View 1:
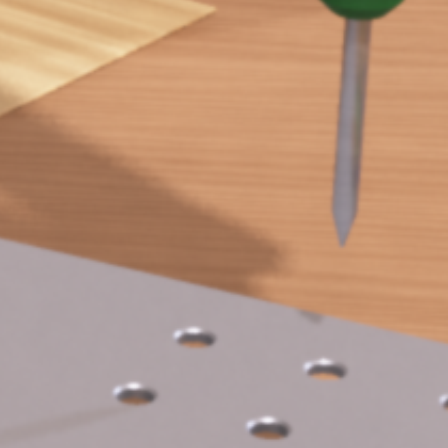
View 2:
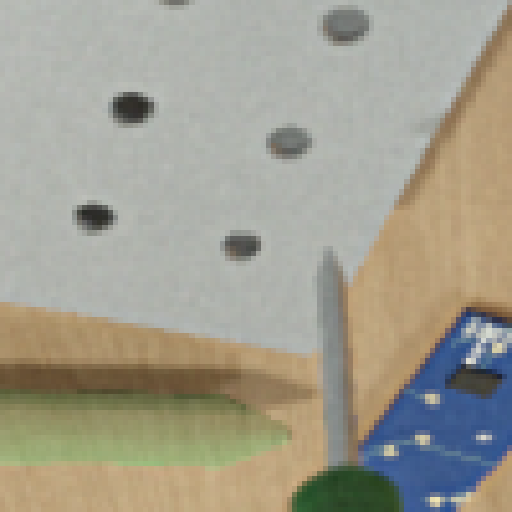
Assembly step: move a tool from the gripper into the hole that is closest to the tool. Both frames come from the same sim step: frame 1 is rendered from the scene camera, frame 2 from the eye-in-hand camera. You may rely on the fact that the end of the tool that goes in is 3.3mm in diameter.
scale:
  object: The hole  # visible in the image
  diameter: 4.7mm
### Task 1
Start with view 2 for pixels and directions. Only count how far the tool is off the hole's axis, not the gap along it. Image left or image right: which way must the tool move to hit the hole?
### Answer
Image left
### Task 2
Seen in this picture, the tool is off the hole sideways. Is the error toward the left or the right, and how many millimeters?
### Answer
Toward the right, 4.0 mm
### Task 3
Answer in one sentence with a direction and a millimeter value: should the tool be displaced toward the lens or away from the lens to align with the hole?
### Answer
It should be displaced 0.8 mm toward the lens.
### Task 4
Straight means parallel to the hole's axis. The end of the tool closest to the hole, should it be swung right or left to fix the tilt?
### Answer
It should be swung right.
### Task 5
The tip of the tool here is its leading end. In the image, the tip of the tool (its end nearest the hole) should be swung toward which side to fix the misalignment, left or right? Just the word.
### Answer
right
